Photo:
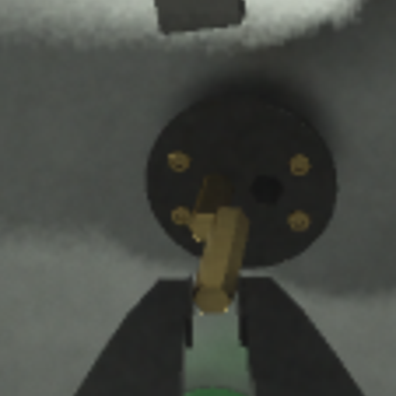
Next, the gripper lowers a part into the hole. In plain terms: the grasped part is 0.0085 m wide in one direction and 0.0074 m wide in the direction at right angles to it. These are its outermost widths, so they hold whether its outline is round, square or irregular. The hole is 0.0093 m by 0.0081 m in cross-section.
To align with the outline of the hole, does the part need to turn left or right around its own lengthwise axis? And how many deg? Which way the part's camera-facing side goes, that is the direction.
Can't tell exactly from this view: probably between 14.0° left and 14.0° right. I'd look again from closer, or from another side.
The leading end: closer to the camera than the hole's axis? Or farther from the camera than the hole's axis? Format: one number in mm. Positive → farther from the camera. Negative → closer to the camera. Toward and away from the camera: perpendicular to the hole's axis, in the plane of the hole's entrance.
-4.3
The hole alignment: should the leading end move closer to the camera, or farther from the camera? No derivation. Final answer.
Farther
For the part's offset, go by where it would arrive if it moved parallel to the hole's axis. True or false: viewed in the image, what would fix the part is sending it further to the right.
True
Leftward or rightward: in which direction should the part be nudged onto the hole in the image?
Rightward
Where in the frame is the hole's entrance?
(266, 190)
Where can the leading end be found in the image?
(231, 220)
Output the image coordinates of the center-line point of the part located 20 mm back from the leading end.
(218, 271)
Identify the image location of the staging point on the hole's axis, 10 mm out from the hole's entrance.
(263, 210)
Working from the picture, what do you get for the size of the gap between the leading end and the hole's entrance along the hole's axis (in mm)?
24.9
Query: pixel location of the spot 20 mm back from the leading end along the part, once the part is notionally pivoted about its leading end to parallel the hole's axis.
(219, 271)
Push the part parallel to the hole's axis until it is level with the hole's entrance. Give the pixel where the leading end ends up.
(243, 169)
